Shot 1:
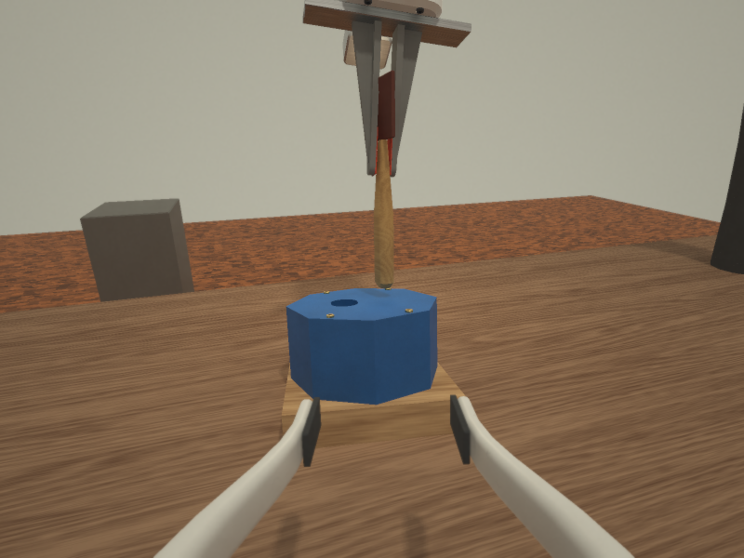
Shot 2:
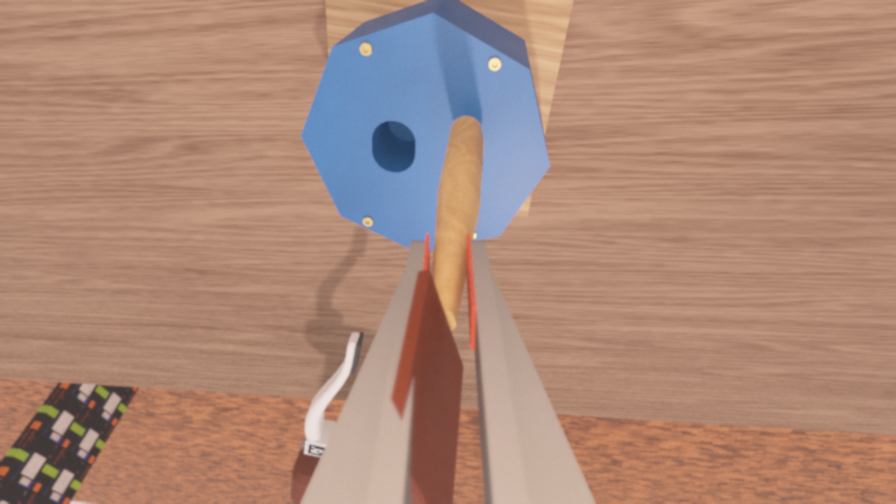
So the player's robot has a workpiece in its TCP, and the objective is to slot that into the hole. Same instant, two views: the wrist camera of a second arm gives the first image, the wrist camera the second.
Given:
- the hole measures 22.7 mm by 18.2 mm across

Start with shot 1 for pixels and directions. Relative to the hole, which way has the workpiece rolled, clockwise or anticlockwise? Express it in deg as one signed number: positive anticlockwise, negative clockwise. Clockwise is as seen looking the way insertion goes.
18.9
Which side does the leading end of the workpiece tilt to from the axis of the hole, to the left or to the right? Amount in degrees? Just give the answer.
0.9 deg left
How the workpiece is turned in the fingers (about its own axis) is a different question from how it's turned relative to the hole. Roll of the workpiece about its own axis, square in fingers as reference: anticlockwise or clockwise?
Anticlockwise
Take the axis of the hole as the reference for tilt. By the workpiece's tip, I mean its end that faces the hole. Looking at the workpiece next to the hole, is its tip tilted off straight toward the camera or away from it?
Its tip is tilted off away from the camera.
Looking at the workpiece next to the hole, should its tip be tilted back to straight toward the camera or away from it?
Its tip should be tilted back toward the camera.
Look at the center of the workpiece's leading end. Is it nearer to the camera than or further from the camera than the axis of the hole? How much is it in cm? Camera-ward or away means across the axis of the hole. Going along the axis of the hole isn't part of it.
1.62 cm further
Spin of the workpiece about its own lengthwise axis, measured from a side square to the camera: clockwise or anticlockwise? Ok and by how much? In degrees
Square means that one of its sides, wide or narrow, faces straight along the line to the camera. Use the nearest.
28.1 deg anticlockwise
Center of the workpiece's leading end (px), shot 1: (384, 287)
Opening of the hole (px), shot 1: (344, 302)
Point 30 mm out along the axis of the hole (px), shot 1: (342, 259)
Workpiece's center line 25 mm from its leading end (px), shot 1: (383, 252)
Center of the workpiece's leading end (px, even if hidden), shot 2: (468, 132)
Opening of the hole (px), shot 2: (393, 147)
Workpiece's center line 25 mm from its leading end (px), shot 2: (464, 161)
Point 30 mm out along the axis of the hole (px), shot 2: (378, 180)
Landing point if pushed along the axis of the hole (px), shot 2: (469, 125)
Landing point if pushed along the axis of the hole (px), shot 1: (384, 296)
